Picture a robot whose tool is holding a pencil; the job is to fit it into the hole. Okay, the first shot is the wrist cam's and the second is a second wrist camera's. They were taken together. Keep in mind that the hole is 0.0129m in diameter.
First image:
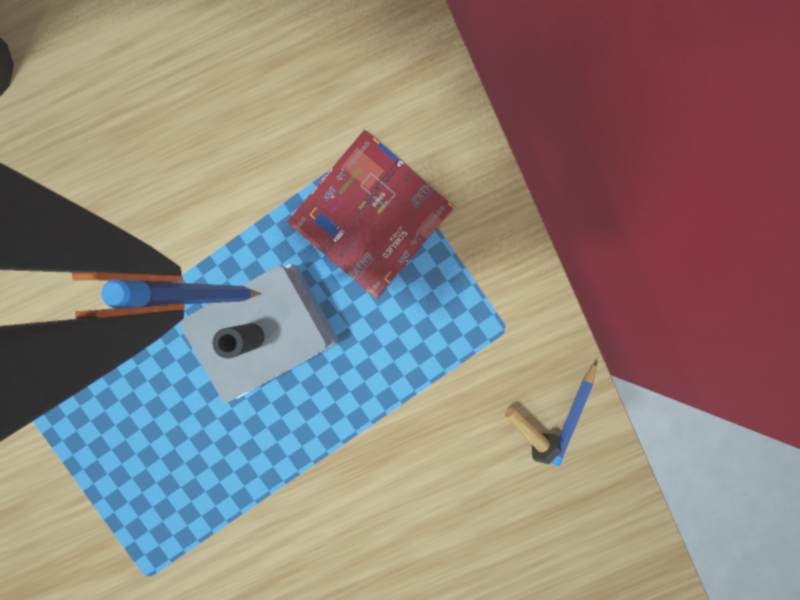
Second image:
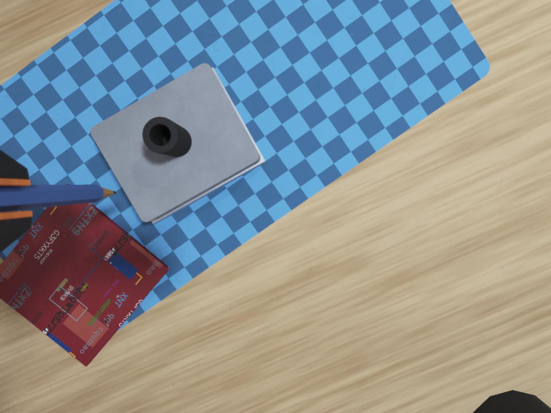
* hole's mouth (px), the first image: (227, 343)
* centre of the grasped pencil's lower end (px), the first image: (260, 293)
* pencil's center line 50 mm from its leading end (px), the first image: (212, 293)
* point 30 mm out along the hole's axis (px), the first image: (196, 352)
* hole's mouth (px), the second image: (160, 134)
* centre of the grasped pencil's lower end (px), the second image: (115, 192)
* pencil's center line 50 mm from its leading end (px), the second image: (58, 195)
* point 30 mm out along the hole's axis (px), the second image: (138, 126)
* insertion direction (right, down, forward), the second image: [0.00, -0.07, 1.00]
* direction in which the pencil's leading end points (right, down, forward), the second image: [0.02, -0.07, 1.00]
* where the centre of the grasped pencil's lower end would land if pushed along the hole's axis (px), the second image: (119, 192)
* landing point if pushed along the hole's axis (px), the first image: (264, 293)
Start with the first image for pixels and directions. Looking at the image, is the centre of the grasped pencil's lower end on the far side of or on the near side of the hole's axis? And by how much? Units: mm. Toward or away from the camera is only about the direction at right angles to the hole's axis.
near side, 30.4 mm
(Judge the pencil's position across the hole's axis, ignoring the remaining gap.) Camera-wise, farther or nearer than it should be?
Nearer
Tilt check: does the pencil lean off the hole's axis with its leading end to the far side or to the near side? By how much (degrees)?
far side, 1°
